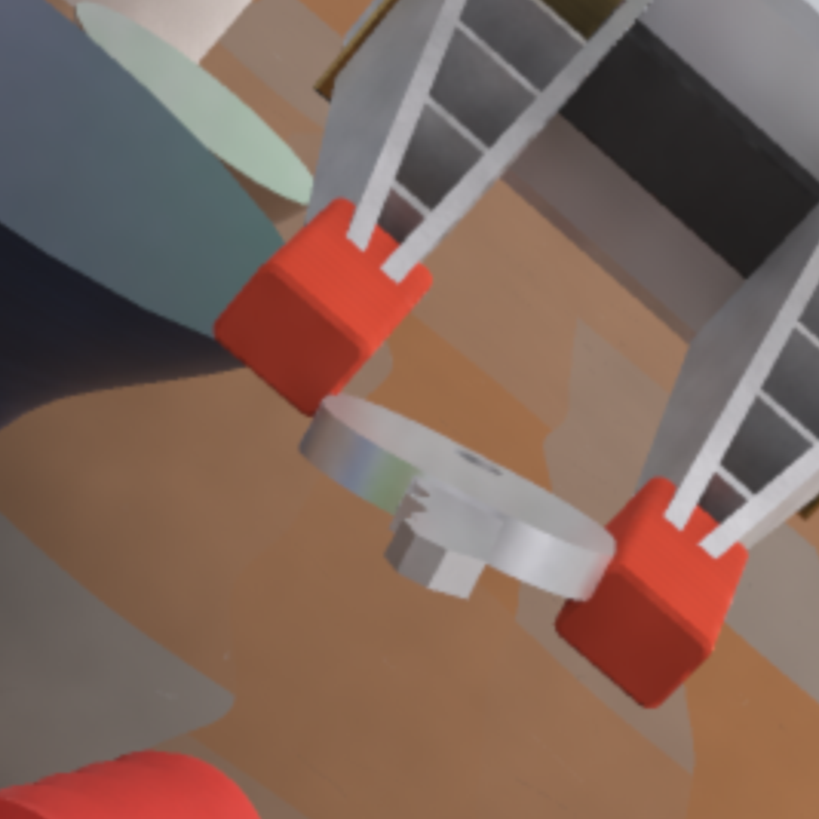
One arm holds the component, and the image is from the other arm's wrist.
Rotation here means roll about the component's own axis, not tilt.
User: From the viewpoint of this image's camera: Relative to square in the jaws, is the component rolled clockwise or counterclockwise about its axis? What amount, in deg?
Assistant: 14° counterclockwise
